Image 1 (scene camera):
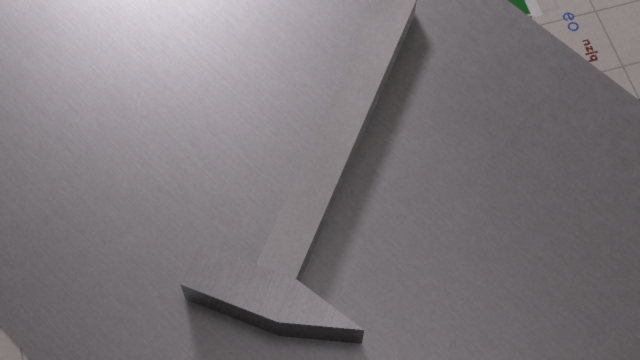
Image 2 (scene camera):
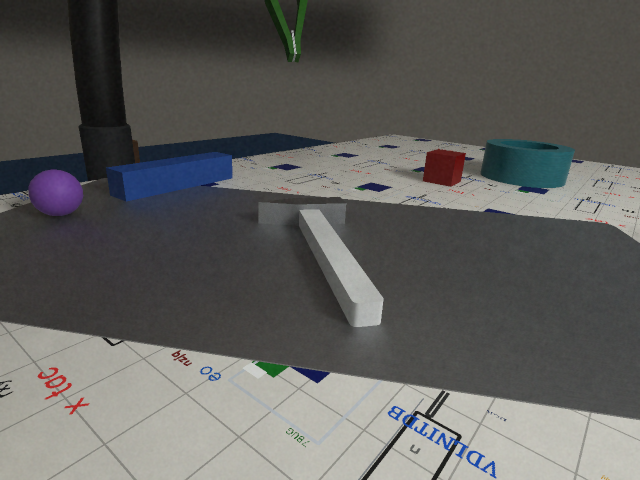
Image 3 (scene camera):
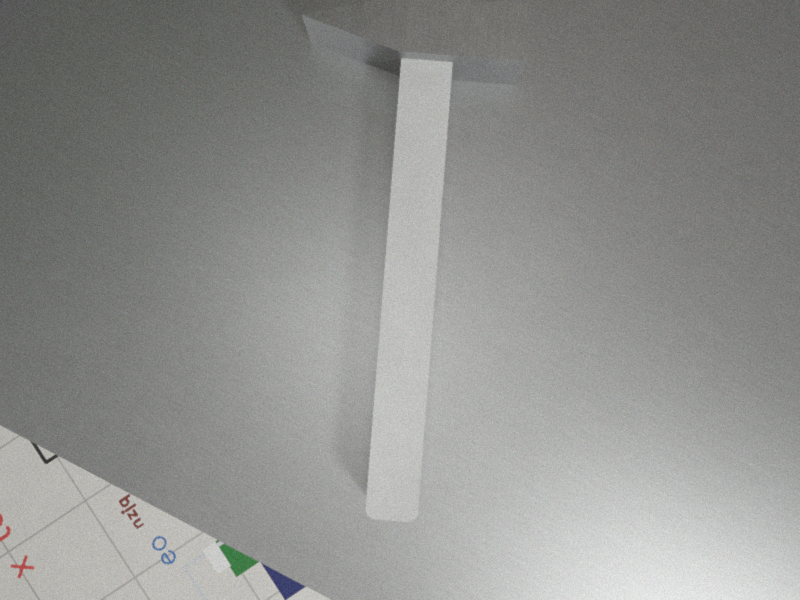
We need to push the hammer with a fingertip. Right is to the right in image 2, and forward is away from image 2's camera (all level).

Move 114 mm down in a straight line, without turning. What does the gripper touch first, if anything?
Nothing
